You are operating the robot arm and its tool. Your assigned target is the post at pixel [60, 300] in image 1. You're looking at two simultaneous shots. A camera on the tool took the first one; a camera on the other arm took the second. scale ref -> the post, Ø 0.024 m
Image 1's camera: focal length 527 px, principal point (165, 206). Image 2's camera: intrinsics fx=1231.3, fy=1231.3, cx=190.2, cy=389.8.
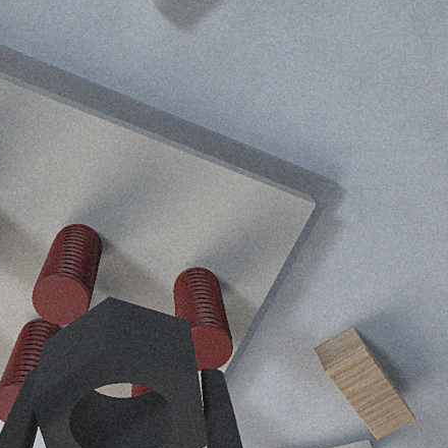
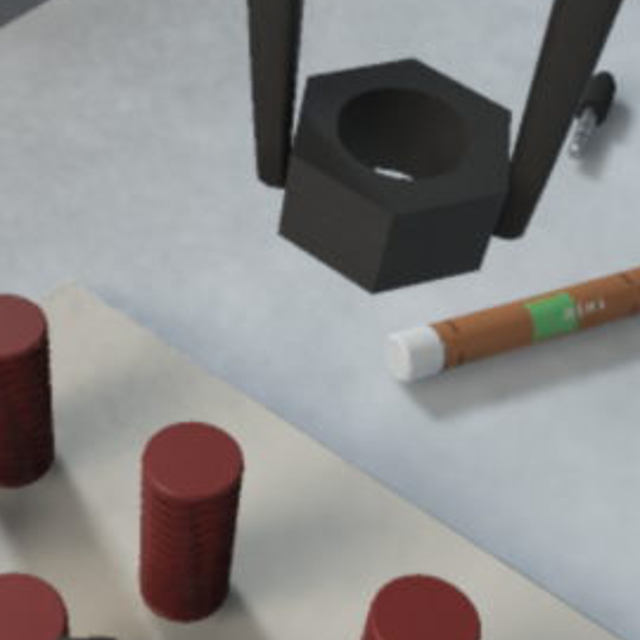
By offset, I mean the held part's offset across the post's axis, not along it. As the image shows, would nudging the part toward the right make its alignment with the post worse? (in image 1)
Yes
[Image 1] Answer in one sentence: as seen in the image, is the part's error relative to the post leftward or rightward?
Its error is rightward.
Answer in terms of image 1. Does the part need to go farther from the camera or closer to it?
Farther from the camera, by 25.7 mm.
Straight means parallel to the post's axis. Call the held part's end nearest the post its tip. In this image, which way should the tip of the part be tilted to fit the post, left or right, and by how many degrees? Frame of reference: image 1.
Right, 3 degrees
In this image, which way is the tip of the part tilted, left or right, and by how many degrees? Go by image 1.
Left, 3 degrees
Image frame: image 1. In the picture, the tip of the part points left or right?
left
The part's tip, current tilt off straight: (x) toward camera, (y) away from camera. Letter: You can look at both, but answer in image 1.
x
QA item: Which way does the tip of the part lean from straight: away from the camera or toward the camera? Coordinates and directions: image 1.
The tip leans 4° toward the camera.
